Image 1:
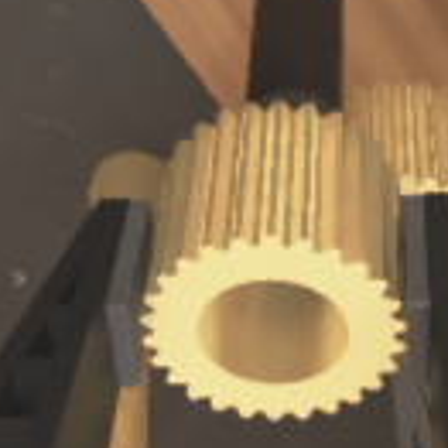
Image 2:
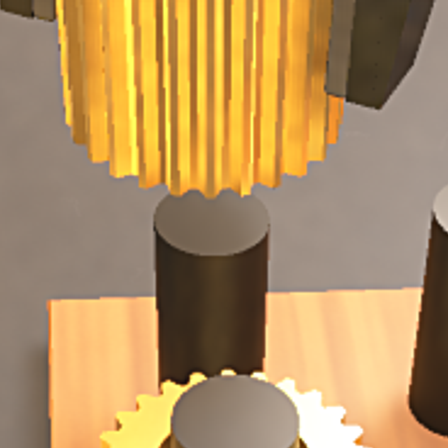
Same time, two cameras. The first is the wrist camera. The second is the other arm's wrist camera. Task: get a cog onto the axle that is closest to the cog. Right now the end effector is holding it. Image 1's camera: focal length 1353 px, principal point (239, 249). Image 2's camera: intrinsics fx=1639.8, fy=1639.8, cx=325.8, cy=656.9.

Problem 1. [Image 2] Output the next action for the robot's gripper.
It's lined up and straight, so guide it straight on.
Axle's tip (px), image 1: (292, 131)
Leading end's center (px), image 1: (280, 196)
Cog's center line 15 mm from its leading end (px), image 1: (275, 281)
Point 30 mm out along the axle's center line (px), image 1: (284, 294)
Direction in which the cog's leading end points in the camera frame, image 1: [0.06, -0.68, 0.73]
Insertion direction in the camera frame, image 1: [0.06, -0.68, 0.73]
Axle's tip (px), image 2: (211, 218)
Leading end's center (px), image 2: (204, 111)
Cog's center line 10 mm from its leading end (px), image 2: (204, 26)
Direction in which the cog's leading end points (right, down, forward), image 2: [-0.06, 0.61, 0.79]
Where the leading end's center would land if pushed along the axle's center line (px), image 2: (204, 214)
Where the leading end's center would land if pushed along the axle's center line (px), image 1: (284, 129)
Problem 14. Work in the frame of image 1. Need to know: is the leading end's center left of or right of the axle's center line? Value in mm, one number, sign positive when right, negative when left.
-1.1
